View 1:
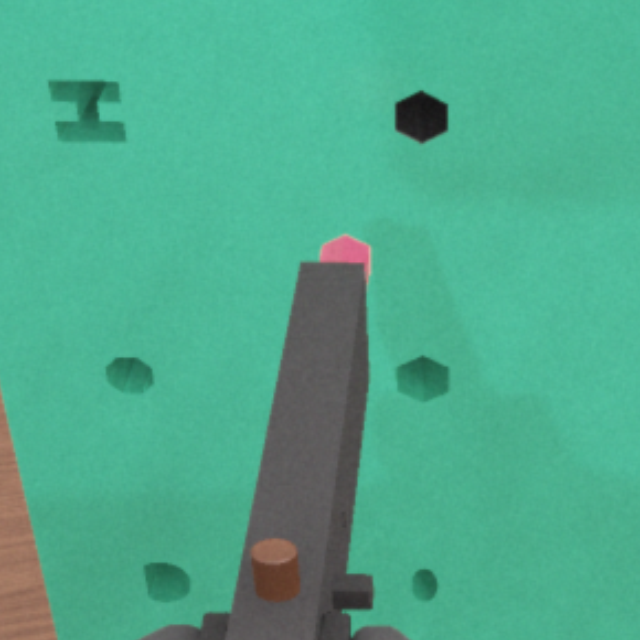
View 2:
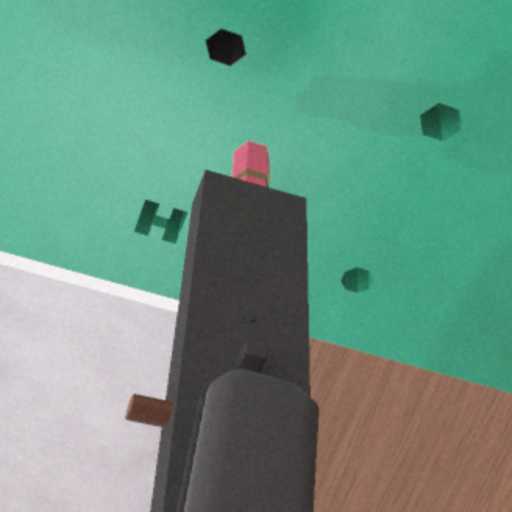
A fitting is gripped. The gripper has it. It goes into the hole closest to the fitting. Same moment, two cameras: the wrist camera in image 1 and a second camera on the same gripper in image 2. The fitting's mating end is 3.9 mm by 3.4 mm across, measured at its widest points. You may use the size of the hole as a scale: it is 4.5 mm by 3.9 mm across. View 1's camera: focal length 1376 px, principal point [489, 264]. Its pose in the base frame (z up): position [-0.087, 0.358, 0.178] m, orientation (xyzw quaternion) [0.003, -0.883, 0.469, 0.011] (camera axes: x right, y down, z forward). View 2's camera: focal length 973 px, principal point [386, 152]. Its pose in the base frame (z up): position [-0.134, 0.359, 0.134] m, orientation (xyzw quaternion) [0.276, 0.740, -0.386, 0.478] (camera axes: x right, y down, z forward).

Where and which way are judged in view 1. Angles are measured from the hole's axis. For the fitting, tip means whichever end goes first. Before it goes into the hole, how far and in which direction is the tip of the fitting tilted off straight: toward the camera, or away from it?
2.8° toward the camera
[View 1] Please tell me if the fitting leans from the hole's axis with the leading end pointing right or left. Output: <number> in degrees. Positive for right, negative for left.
0.5
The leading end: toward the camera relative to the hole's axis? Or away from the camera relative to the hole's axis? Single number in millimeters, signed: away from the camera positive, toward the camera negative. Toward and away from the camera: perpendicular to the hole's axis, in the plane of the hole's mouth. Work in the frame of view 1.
6
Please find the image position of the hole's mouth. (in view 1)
[421, 117]
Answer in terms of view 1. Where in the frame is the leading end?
[346, 255]
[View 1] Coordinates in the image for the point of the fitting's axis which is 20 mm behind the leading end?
[316, 448]
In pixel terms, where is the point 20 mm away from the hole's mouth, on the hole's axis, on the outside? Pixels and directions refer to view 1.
[410, 261]
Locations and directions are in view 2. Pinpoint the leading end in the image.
[252, 155]
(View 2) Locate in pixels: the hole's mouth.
[225, 47]
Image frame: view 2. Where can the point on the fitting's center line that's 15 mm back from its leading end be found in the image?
[246, 250]
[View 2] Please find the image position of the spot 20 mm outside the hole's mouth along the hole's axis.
[204, 147]
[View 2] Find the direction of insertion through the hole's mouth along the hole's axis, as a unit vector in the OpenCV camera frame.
[-0.04, -0.55, 0.83]
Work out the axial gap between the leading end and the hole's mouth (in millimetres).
11
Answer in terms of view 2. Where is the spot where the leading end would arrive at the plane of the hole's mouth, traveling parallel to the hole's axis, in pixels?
[259, 101]
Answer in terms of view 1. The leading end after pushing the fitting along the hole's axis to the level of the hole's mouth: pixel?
[357, 179]
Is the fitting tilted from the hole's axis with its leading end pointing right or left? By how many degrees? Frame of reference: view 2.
2.6° left
